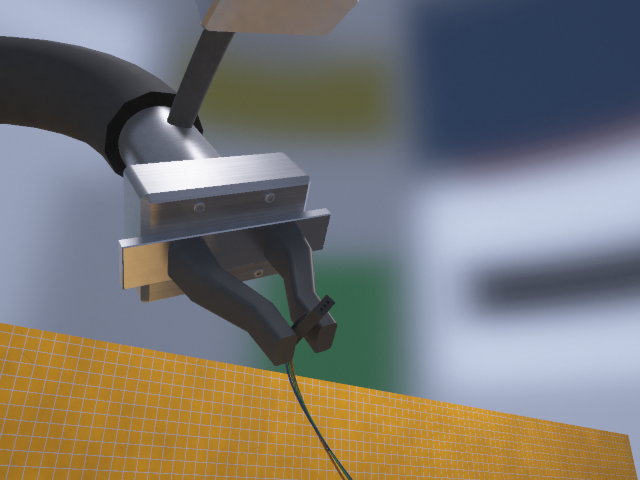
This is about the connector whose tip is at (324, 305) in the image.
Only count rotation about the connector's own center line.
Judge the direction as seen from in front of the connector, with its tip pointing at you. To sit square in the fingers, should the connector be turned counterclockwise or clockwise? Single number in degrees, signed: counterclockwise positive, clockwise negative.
-29
